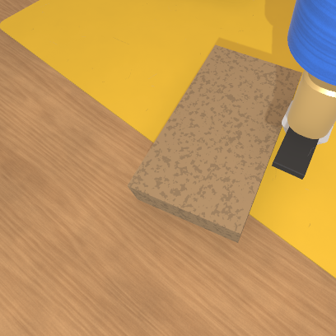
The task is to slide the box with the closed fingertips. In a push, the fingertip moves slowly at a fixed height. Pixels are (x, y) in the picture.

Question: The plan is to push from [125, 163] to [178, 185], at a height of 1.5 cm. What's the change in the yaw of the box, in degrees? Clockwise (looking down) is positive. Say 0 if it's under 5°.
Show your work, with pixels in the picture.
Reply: In the picture, it goes mostly right.
The center of mass is at [225, 131].
The push's line passes below the center of mass.
Pushing right, below the center of mass, turns it counterclockwise.
Answer: -18
